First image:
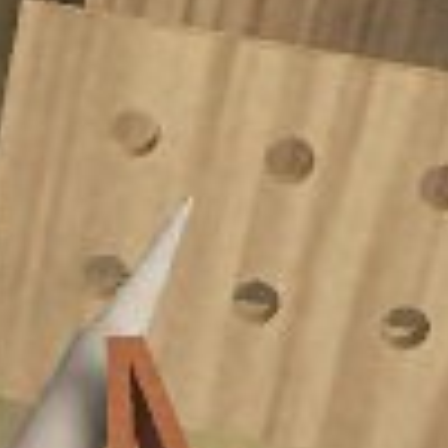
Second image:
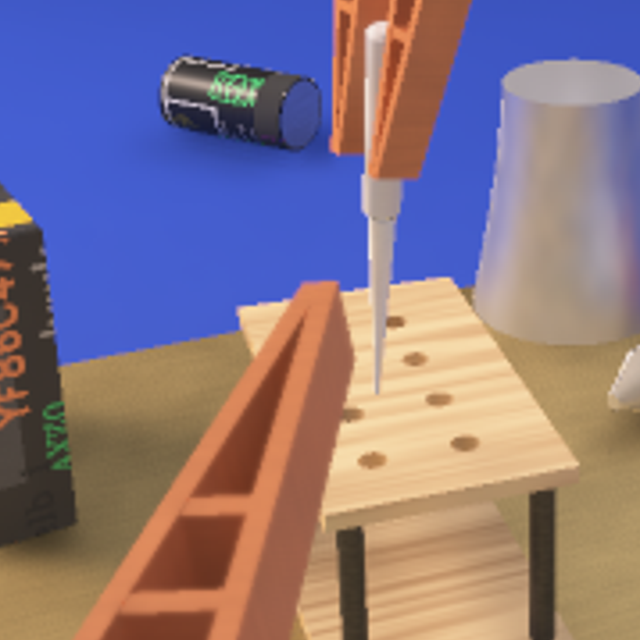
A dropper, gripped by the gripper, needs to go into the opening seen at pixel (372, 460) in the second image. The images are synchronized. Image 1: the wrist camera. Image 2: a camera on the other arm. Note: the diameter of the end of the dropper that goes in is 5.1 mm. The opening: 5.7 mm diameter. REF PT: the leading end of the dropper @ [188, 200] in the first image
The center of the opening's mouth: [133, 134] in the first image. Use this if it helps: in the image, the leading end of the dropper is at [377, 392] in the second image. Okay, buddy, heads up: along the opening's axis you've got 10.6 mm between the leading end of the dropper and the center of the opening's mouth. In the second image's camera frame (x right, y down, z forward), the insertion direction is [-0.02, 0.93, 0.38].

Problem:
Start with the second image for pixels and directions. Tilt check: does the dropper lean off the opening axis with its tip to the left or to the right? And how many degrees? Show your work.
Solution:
Tip at [377, 392]
30 mm back along its center line: [380, 266]
If it were straight, that would be at [371, 248]
The difference has a component of 8.4 px to the right
At about 5.61 px/mm, that's 8.4 / 5.61 = 1.5 mm
Its rear end leans asin(1.5 / 30) = 3° that way, so its tip points to the left
Answer: 3° left

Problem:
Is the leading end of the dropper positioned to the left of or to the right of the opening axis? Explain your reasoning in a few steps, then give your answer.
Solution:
Tip at [377, 392], opening at [372, 460]
Gap along the axis ≈ 10.6 mm
Pushed straight in, it lands at [379, 441]
Its miss has a component of 7.5 px to the right
Scale that way ≈ 5.36 px/mm
Offset = 7.5 / 5.36 = 1.4 mm
Answer: Right

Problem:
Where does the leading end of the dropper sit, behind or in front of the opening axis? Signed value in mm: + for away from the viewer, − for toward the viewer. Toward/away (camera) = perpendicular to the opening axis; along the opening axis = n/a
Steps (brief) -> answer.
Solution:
The second image: tip at [377, 392], opening at [372, 460]
The first image: tip at [188, 200], opening at [133, 134]
Let g be the gap along the axis, d the offset away from the second image's camera, and s the offset to the right in the second image
s ≈ 1.4 mm
In the second image it looks 12.6 mm out along the axis: 0.85 g + 0.52 d = 12.6
In the first image it looks 5.5 mm across the axis (right is positive): 0.89 d - 0.45 s = 5.5
Solving: g = 10.6 mm, d = 6.9 mm
Answer: 6.9

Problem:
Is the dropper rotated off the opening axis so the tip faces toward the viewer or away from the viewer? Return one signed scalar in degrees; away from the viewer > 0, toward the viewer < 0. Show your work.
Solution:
If it were straight, the dropper would be seen about 61° from end-on
It's seen about 49° from end-on
Its rear end leans 61 - 49 = 12° toward the viewer, so its tip points away from the viewer
Answer: 12

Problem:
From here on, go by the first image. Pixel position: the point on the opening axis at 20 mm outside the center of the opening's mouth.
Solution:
[137, 197]

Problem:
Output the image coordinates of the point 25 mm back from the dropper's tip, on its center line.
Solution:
[144, 283]

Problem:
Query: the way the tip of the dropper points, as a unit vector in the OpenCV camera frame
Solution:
[0.25, -0.34, 0.91]

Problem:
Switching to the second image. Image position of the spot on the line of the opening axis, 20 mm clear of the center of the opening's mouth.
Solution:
[368, 366]

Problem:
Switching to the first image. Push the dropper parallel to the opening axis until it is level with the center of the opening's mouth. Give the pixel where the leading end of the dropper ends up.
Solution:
[184, 167]
